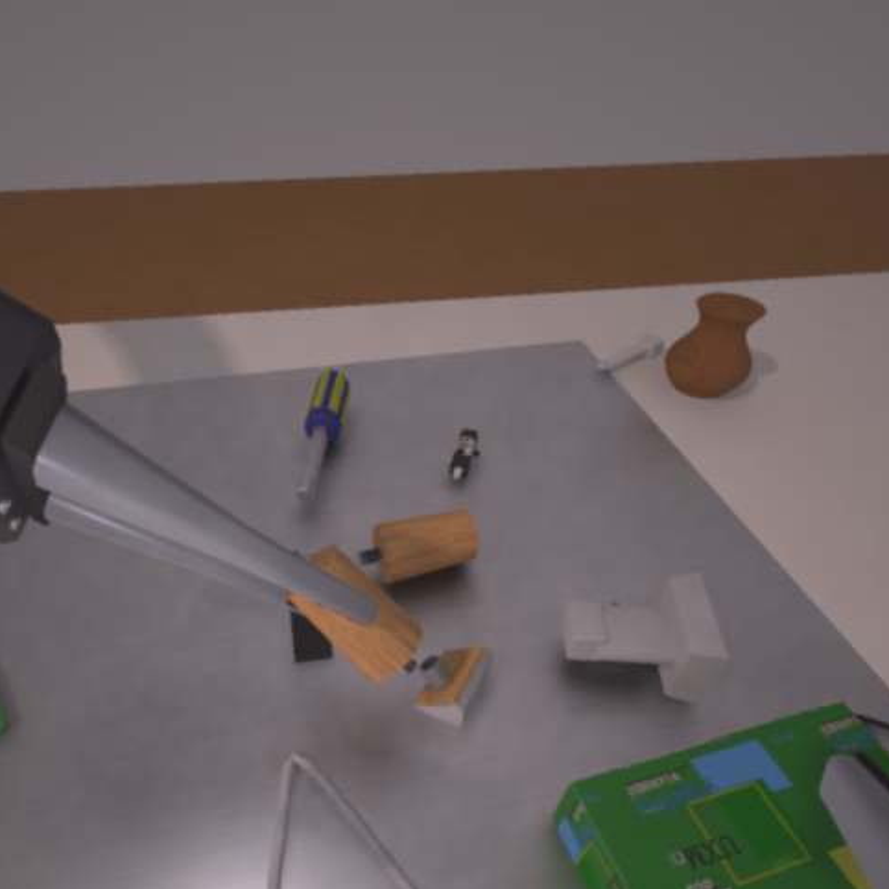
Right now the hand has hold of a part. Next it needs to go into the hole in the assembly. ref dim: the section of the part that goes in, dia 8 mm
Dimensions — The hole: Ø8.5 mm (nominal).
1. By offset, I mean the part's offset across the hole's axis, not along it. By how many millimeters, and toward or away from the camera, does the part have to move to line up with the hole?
6 mm away from the camera.
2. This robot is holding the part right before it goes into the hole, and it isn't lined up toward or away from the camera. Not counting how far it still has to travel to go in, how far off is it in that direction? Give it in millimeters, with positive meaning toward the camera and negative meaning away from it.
+6 mm
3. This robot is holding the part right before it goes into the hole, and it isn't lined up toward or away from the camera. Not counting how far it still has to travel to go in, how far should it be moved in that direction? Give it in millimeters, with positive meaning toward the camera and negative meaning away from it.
-6 mm
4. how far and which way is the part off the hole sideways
8 mm left
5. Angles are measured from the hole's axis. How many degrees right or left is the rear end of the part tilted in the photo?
7° left.
